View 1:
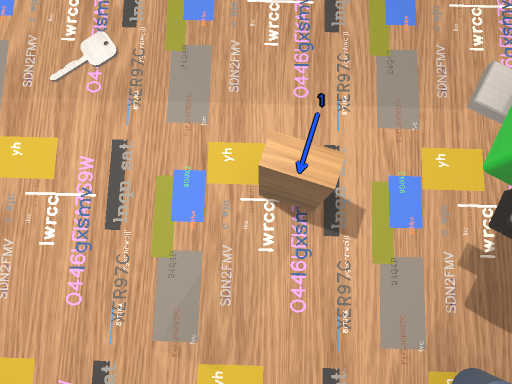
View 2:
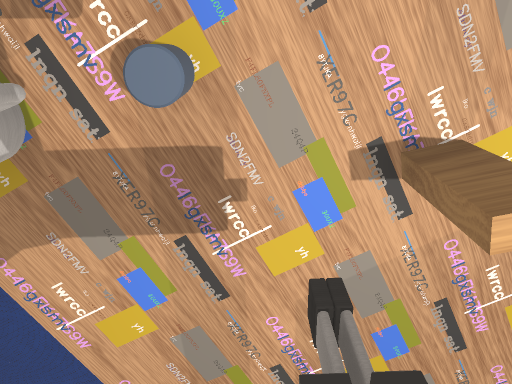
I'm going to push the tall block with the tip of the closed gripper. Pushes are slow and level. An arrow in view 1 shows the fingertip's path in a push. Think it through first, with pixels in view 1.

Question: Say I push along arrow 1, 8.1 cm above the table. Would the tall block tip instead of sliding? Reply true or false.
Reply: Center of mass: (295, 177)
Path: (317, 114) to (299, 171)
The push is 8.1 cm up, and the edge of the base is 1.1 cm past the center of mass.
Tipping takes table friction over about 0.1, and most tables have more.
Answer: true
